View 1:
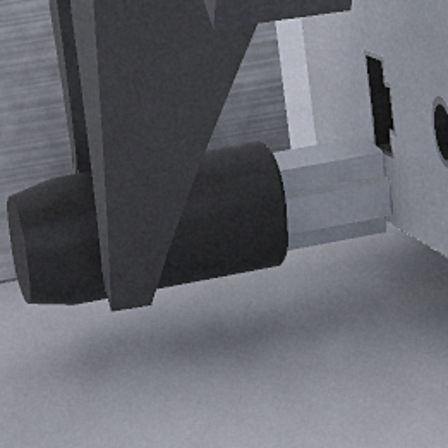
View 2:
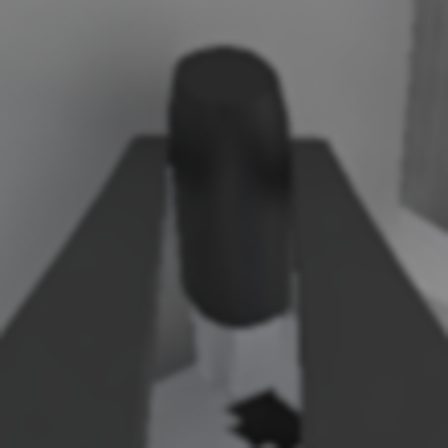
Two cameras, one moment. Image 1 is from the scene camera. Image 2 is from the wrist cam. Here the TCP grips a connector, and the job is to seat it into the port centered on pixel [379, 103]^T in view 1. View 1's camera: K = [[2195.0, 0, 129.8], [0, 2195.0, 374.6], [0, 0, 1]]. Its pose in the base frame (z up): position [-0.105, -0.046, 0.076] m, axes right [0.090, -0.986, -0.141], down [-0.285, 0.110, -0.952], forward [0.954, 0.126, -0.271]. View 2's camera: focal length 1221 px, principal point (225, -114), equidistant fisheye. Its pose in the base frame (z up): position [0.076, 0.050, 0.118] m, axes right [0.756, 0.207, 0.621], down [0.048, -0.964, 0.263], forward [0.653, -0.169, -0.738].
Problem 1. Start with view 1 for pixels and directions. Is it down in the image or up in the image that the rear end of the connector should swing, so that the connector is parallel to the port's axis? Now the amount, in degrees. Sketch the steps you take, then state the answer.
Leading end at (377, 183)
30 mm back along its center line: (165, 223)
If it were straight, that would be at (162, 221)
The difference has a component of 1.2 px down in the image
At about 7.52 px/mm, that's 1.2 / 7.52 = 0.2 mm
Its rear end leans asin(0.2 / 30) = 0° that way
Answer: 0°
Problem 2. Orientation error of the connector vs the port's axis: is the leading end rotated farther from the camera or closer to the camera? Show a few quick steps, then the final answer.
If it were straight, the connector would be seen about 75° from end-on
It's seen about 72° from end-on
Its rear end leans 75 - 72 = 3° closer to the camera, so its leading end points farther from the camera
Answer: Farther
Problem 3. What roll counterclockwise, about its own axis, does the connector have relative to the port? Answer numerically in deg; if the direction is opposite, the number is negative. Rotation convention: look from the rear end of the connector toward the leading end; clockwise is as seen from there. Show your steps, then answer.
Across its leading end, its midline runs from (376, 143) to (379, 222)
Matched to the port, that would run from (373, 141) to (382, 225)
So it's rolled about 11° clockwise
Answer: -11
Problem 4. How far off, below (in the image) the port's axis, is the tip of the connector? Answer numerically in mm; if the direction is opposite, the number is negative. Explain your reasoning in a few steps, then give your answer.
Leading end at (377, 183), port at (379, 103)
Gap along the axis ≈ 0.6 mm
Pushed straight in, it lands at (382, 182)
Its miss has a component of 78.3 px down in the image
Scale that way ≈ 7.48 px/mm
Offset = 78.3 / 7.48 = 10.5 mm
Answer: 10.5
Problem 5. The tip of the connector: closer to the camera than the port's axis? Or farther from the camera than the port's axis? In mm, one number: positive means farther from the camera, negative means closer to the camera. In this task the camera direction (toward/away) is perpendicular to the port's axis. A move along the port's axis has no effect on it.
4.9
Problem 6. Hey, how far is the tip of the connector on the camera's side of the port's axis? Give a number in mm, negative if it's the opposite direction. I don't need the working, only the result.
-4.9
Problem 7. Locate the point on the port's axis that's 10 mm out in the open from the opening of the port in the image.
(306, 116)
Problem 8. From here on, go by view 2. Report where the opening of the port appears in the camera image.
(276, 421)
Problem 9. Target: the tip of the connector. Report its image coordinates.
(240, 368)
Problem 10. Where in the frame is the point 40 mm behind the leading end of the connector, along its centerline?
(229, 141)
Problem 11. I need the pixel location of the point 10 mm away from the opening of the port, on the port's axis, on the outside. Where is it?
(277, 369)
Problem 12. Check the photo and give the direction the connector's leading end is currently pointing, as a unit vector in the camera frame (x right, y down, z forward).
[0.04, 0.93, 0.37]
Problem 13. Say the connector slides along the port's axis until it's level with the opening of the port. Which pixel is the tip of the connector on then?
(240, 371)
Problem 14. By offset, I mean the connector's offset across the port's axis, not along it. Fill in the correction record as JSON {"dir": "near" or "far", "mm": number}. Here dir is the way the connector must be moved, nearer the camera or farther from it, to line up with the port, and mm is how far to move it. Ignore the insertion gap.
{"dir": "near", "mm": 10.4}
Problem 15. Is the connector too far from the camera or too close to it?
Too far from the camera, by 10.4 mm.
